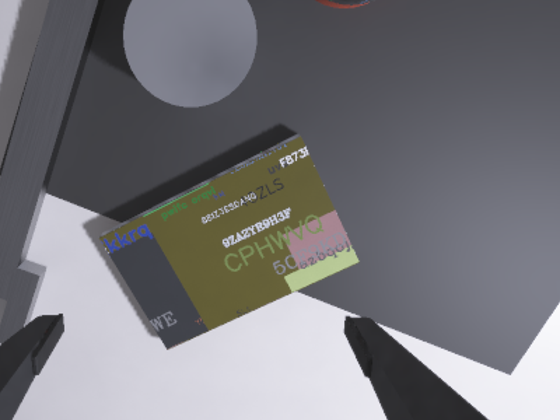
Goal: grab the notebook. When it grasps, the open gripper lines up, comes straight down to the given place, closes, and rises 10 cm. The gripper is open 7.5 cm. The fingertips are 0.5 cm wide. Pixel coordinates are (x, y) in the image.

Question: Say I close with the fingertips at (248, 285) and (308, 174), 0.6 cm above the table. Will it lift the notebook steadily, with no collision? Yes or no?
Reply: No
